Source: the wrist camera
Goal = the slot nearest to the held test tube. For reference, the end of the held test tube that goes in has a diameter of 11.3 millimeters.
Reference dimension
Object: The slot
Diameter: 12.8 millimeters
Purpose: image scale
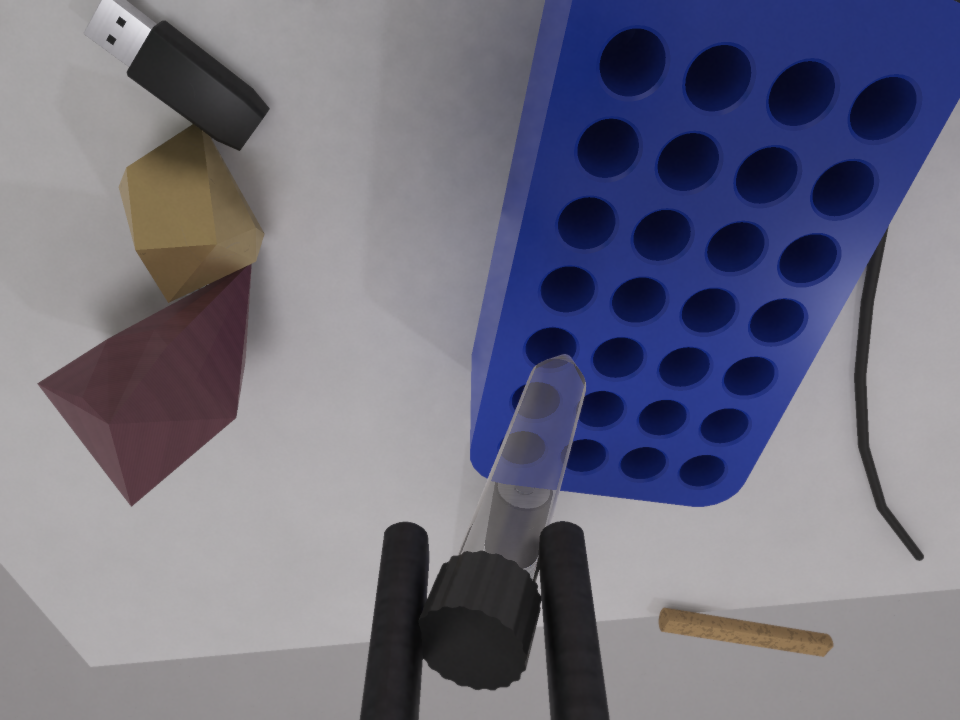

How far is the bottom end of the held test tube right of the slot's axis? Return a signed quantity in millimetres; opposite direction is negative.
-3.0

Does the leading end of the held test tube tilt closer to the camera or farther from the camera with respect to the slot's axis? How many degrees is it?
11° farther

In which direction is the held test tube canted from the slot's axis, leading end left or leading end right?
Right

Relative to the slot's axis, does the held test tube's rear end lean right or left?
Left

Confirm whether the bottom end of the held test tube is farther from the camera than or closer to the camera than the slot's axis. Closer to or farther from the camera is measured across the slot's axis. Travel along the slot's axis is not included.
Closer

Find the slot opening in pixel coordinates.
[568, 291]

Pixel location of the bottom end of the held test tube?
[565, 360]

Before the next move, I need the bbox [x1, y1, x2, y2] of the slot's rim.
[541, 268, 594, 314]

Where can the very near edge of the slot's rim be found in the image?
[564, 268]

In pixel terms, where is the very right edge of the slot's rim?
[595, 286]

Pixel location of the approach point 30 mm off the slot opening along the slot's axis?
[581, 369]

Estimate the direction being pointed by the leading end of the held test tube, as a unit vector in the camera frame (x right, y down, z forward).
[0.25, -0.47, 0.85]

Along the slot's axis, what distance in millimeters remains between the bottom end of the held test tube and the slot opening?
28.1 mm

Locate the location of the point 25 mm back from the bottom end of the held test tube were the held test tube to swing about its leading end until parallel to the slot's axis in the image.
[577, 444]

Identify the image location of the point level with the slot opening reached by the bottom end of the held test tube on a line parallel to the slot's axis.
[554, 288]
